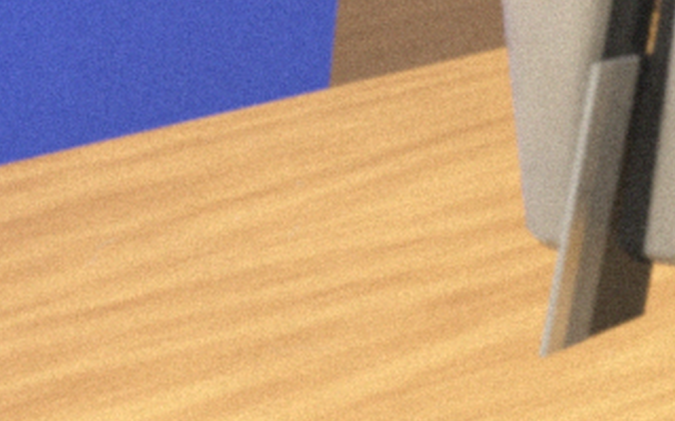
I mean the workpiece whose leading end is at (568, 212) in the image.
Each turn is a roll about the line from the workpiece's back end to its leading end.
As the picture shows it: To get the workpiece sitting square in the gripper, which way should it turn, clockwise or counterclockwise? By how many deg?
5 degrees counterclockwise
